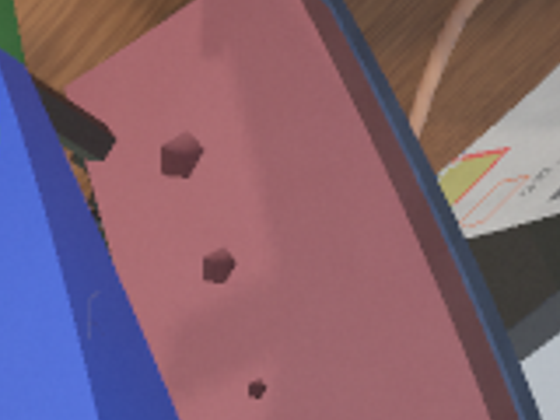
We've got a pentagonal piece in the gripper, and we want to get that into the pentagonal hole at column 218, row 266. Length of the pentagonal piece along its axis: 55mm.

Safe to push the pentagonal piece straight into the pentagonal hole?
Not yet. Swing the pentagonal piece's tail end 3° down in the image and 5° closer to the camera, pivoting on its leading end. Shift the pentagonal piece 10 mm down in the image and 13 mm closer to the camera. Then guide it straight in.

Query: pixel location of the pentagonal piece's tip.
(99, 144)

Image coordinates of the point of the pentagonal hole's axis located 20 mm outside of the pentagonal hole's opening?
(165, 243)

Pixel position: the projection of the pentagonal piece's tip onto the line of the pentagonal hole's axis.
(128, 227)

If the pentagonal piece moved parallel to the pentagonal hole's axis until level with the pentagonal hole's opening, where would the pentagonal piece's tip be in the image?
(190, 193)
